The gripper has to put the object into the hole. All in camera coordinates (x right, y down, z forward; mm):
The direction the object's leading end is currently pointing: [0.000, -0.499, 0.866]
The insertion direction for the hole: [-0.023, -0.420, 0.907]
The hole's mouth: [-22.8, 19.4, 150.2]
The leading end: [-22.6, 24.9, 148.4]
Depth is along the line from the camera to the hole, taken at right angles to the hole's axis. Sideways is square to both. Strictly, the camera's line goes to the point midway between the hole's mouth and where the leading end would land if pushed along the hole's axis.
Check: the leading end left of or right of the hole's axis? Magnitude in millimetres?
Right, 1 mm
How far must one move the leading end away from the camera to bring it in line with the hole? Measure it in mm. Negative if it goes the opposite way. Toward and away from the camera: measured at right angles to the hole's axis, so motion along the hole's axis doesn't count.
-4
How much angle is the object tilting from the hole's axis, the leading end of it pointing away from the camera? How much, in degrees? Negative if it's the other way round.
-5
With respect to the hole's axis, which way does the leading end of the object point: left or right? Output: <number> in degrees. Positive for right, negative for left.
0
